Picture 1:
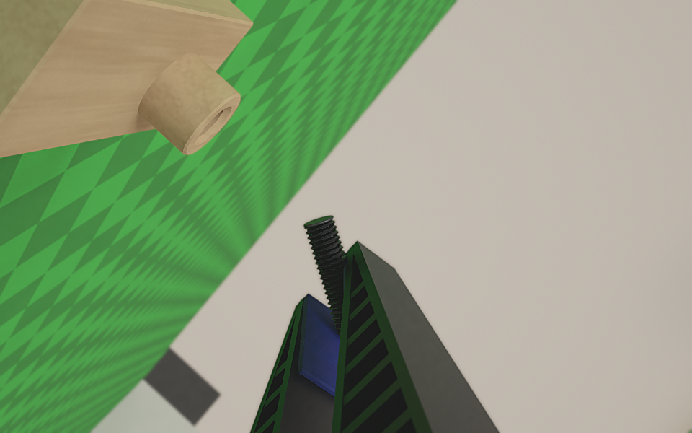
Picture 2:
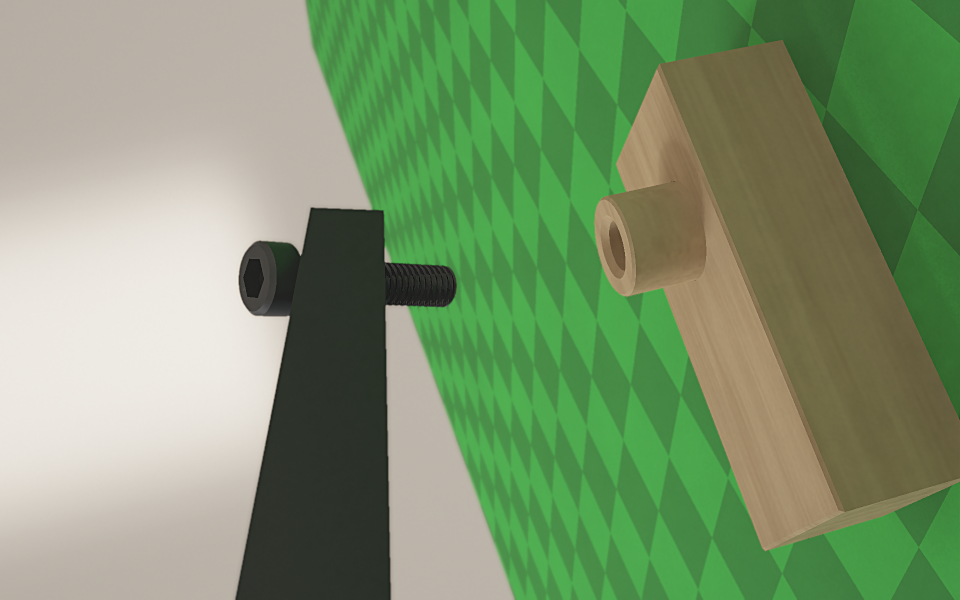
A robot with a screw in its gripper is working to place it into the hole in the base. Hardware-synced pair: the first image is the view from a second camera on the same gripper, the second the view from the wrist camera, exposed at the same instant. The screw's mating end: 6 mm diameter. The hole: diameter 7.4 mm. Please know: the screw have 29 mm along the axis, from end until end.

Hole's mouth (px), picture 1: (213, 125)
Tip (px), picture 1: (318, 219)
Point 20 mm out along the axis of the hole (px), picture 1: (296, 202)
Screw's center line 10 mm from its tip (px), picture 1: (334, 272)
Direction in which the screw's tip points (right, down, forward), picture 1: [-0.29, -0.94, -0.15]
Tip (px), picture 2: (444, 286)
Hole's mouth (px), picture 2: (612, 247)
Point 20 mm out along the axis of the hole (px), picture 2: (479, 277)
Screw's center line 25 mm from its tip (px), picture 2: (284, 279)
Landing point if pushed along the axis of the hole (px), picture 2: (612, 247)
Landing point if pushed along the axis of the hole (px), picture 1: (214, 124)
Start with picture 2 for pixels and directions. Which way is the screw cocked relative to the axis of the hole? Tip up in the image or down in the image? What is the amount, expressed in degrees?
Down, 12.1 degrees
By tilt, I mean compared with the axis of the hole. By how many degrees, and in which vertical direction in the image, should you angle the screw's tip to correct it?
12.1° up
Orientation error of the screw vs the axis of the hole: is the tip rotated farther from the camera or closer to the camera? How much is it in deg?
Farther, 29.2 degrees
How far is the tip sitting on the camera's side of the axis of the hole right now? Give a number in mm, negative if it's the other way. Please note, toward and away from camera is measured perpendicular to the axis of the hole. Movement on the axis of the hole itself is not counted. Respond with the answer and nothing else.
-0.3
